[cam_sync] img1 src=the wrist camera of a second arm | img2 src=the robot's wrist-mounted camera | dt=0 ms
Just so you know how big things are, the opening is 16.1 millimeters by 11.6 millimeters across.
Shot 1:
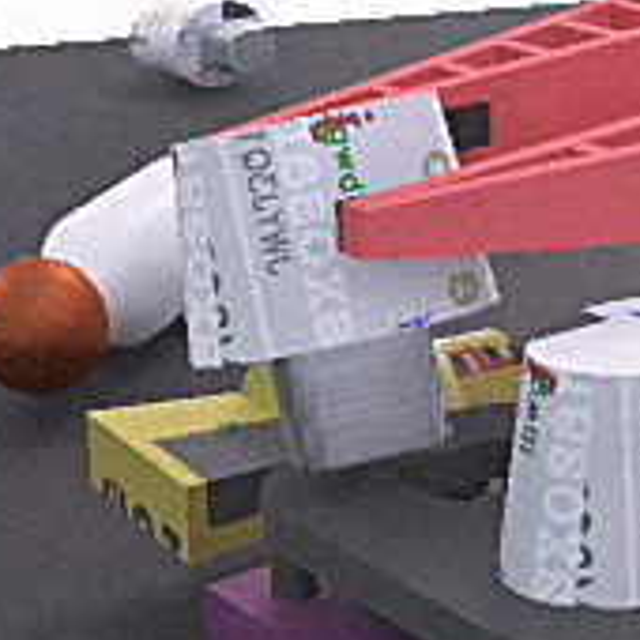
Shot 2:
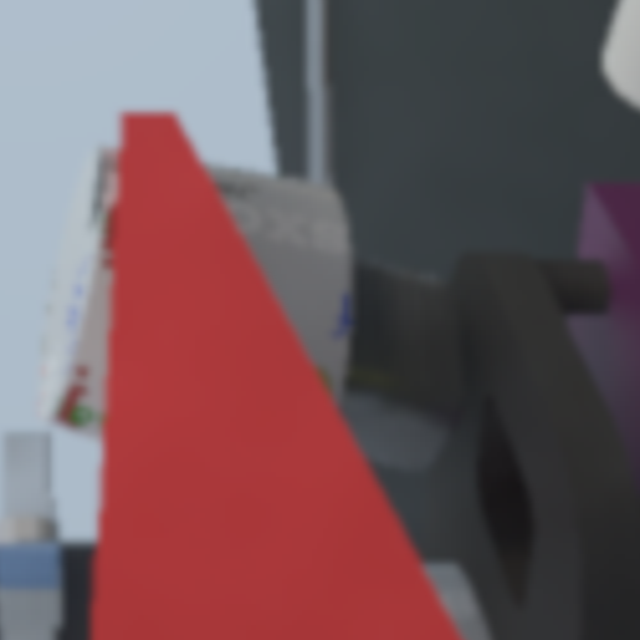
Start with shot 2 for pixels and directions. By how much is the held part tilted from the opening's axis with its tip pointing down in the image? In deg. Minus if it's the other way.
+14
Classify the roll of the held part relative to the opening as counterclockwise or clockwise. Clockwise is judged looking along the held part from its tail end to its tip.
Clockwise
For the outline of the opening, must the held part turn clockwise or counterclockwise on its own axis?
Counterclockwise
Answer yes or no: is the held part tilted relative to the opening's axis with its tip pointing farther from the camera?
Yes
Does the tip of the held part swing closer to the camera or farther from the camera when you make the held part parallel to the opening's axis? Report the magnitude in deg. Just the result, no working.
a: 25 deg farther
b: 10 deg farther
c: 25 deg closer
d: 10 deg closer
d
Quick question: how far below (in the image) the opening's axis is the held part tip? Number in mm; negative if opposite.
-10.0
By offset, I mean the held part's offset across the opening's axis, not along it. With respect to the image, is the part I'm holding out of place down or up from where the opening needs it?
up
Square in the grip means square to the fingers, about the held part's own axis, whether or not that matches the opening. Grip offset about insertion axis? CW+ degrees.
+20°
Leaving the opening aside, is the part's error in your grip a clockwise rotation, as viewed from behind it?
Yes
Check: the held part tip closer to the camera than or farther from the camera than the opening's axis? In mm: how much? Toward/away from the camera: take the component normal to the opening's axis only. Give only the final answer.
Farther, 6.5 mm
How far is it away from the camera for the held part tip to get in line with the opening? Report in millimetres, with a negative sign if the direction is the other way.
-6.5
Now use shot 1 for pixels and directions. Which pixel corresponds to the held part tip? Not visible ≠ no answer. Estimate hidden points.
[370, 452]
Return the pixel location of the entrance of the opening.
[481, 468]
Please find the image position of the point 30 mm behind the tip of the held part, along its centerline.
[310, 154]
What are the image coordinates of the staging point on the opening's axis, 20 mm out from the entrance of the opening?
[483, 281]
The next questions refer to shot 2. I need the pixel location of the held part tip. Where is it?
[435, 376]
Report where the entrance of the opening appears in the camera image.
[503, 499]
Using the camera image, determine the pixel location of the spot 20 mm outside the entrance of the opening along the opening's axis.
[260, 497]
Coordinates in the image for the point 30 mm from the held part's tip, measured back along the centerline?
[110, 287]
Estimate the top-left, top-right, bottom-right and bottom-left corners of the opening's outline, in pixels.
[486, 380], [537, 511], [522, 628], [473, 489]
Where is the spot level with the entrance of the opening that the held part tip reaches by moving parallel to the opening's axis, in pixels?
[474, 376]
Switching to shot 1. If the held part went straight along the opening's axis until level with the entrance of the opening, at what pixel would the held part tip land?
[370, 484]
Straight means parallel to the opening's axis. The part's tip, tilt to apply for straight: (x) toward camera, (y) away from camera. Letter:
y
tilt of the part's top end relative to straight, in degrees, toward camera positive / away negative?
-13°
